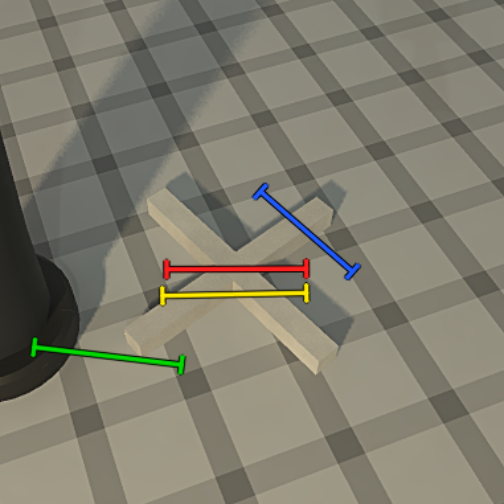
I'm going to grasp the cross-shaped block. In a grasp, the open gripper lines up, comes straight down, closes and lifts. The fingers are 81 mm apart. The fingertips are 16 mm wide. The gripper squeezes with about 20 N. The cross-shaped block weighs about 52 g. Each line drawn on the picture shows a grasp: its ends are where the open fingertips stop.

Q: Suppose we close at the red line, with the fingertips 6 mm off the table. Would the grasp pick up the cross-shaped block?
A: Yes
